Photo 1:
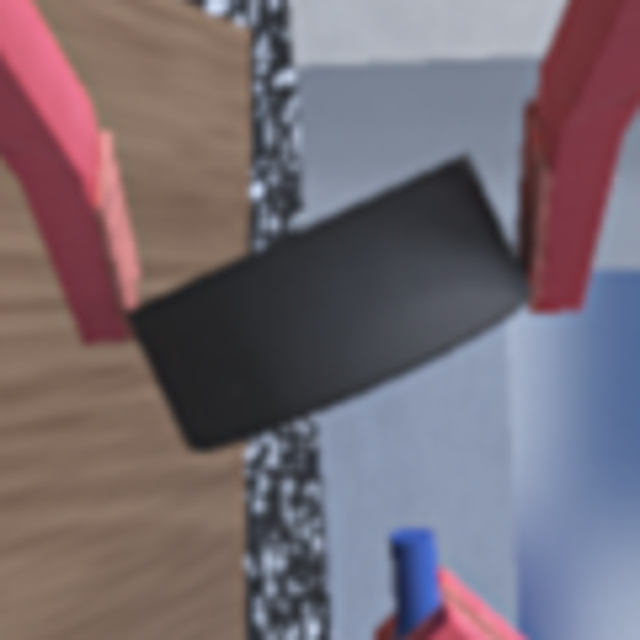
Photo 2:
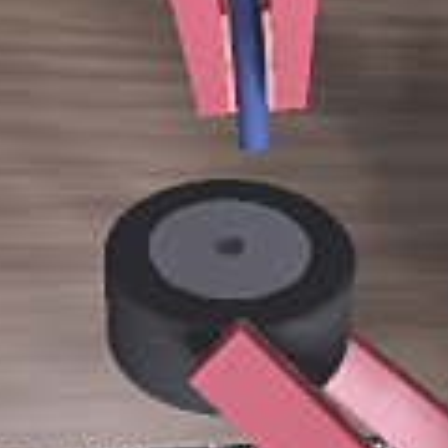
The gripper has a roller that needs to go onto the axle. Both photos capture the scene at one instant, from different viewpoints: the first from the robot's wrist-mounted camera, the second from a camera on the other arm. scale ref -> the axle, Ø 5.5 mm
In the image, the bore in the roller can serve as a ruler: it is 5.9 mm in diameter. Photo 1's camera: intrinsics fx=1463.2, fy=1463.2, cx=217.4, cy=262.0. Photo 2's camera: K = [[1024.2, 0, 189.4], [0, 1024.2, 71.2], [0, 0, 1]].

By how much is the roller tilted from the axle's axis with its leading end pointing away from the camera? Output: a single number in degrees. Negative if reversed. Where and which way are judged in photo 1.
-5

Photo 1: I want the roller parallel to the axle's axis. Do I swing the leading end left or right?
Left

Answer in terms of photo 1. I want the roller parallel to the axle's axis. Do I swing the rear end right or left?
Right

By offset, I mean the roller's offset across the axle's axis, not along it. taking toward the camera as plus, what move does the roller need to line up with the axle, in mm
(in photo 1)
+6 mm

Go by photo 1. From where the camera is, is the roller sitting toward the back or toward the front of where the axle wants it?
back

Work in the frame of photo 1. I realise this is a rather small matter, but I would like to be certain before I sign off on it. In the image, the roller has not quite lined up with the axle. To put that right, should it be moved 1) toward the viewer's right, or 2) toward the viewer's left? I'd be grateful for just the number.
1

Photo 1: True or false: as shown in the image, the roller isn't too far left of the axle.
False

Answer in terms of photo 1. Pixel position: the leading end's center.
(360, 373)

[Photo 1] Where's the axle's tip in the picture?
(412, 534)

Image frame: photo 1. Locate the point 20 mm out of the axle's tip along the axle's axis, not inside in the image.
(401, 370)

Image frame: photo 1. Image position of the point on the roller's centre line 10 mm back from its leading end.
(326, 299)

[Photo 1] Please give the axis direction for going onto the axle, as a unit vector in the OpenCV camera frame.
[0.08, 0.99, 0.12]

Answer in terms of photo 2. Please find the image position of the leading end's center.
(229, 245)

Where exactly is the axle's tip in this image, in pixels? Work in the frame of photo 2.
(254, 147)

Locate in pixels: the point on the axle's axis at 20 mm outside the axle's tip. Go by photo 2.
(262, 257)

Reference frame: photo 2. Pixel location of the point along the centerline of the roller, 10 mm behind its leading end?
(228, 288)

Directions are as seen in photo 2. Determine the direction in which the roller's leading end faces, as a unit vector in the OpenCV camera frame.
[0.01, -0.89, -0.46]

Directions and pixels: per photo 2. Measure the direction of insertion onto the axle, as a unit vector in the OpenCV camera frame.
[-0.08, -0.99, -0.11]

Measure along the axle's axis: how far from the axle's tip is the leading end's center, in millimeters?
19 mm

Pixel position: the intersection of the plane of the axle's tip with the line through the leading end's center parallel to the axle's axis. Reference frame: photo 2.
(222, 145)

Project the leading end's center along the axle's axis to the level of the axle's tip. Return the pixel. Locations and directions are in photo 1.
(370, 522)

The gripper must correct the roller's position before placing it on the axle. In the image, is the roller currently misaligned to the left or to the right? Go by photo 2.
To the left
